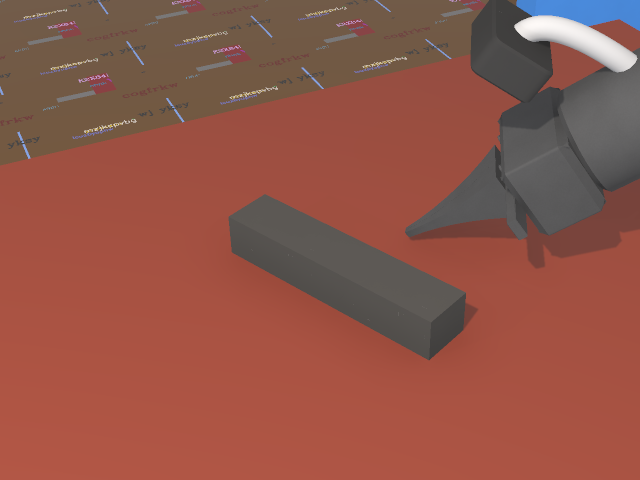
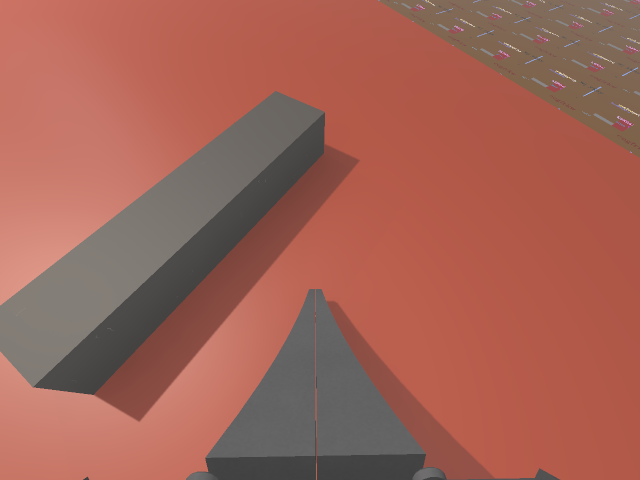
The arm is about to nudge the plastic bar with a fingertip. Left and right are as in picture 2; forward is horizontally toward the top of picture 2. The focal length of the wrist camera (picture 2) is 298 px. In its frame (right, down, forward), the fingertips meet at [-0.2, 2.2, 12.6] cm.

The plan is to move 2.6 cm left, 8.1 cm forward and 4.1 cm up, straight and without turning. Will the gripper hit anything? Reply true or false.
false

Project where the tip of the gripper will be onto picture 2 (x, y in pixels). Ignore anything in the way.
[259, 87]
